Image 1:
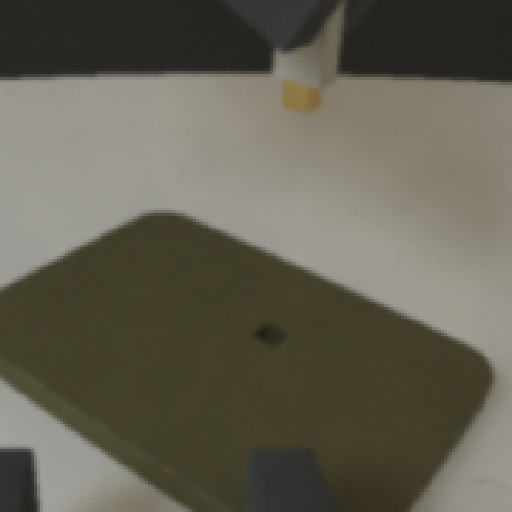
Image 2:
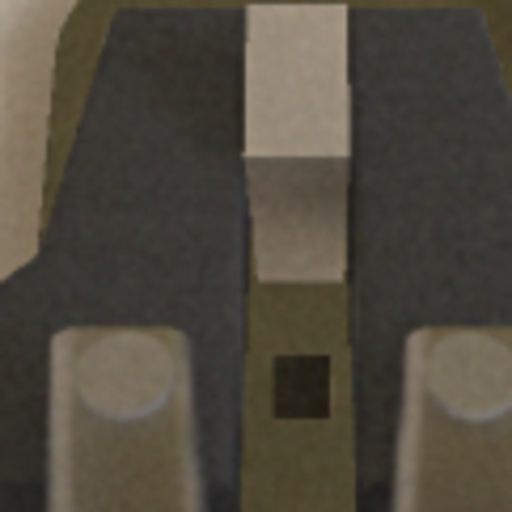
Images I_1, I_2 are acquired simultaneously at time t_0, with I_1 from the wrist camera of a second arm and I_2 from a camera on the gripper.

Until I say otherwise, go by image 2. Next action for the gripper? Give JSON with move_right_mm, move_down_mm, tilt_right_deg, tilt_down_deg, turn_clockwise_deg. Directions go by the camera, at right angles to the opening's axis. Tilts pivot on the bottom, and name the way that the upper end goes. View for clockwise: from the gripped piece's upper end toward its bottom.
{"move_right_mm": 0.0, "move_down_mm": 0.0, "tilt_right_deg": 0, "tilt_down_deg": 0, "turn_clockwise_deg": 0}
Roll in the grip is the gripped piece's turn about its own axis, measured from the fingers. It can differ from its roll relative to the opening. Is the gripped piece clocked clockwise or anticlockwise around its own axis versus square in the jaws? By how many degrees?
0 degrees
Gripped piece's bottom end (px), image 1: (301, 107)
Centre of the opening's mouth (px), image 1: (270, 334)
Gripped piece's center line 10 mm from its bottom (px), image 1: (307, 52)
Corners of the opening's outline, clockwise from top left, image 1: (251, 335), (267, 322), (289, 334), (274, 346)
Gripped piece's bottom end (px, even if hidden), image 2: (301, 236)
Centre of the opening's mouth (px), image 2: (301, 386)
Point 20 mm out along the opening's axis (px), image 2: (301, 336)
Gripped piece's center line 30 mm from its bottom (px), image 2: (297, 86)
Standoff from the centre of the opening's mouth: 49.7 mm
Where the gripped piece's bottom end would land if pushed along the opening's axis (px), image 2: (301, 386)
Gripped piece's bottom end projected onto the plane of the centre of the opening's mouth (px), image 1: (270, 334)
